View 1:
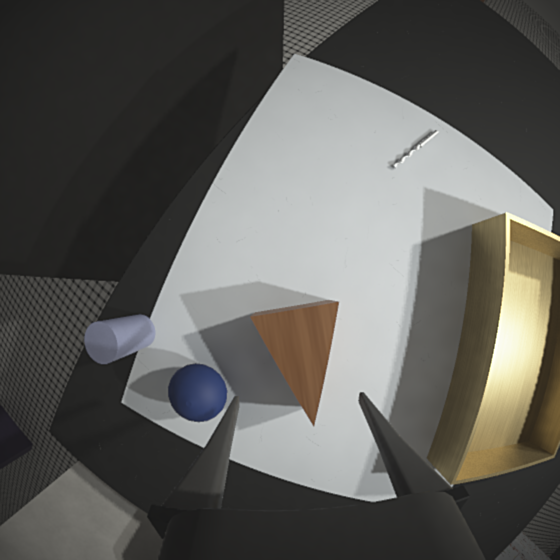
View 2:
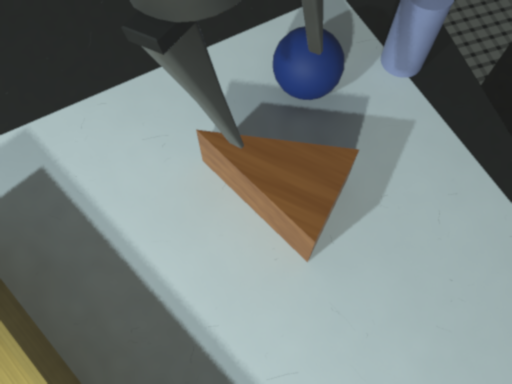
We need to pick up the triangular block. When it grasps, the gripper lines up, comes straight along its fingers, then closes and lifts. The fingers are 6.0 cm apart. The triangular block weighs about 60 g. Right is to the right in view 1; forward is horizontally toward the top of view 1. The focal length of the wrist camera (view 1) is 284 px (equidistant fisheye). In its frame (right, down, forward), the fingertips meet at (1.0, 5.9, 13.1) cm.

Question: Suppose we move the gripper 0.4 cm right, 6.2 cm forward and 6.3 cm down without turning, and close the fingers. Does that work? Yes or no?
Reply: No
